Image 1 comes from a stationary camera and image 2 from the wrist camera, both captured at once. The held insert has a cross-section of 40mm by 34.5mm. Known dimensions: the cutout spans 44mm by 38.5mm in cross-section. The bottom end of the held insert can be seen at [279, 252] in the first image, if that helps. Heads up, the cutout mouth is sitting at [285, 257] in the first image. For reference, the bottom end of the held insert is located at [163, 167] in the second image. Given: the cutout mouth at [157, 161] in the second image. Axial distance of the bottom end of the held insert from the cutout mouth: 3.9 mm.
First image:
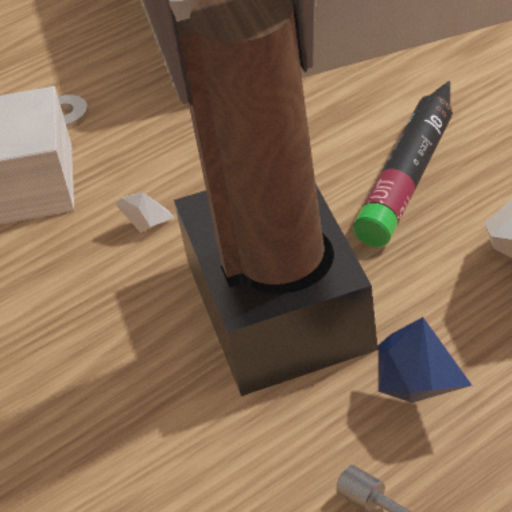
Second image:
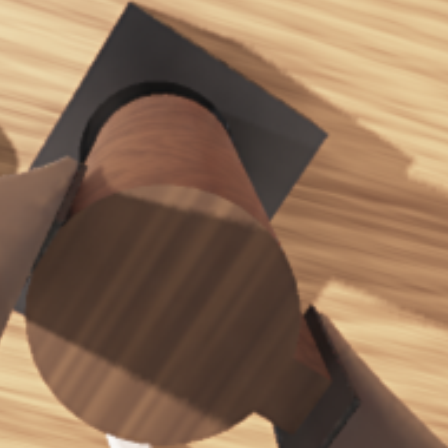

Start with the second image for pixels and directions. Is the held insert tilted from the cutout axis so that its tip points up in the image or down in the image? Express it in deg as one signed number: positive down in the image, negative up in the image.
0
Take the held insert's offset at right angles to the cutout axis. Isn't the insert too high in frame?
No
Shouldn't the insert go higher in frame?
Yes
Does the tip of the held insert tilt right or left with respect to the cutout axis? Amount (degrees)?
0 deg
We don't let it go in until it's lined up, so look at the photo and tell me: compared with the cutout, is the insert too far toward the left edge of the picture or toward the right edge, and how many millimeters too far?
Toward the right edge, 1.5 mm
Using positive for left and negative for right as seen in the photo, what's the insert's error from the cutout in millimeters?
-1.5 mm
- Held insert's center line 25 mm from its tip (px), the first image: [272, 204]
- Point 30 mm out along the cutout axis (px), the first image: [276, 201]
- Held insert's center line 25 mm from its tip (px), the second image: [163, 187]
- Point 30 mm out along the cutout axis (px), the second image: [156, 184]
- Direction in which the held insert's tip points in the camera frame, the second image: [-0.05, -0.29, 0.96]
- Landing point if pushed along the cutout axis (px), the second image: [163, 164]
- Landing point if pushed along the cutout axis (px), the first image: [281, 259]
